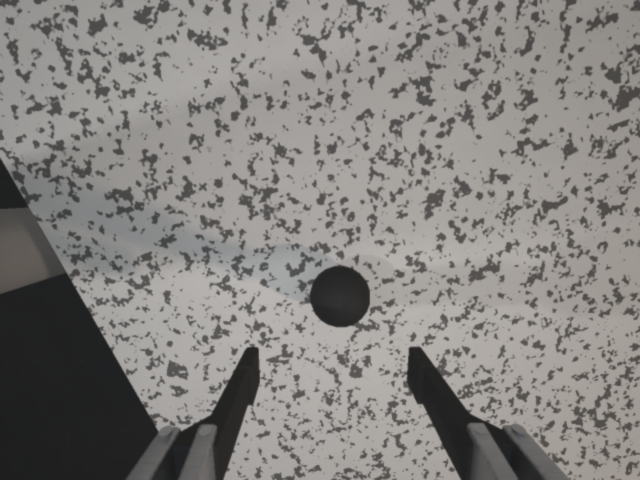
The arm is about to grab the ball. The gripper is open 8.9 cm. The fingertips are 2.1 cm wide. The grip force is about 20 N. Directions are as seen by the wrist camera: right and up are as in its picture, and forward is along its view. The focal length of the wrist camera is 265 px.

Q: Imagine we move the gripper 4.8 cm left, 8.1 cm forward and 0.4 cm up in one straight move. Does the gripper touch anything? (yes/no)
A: yes
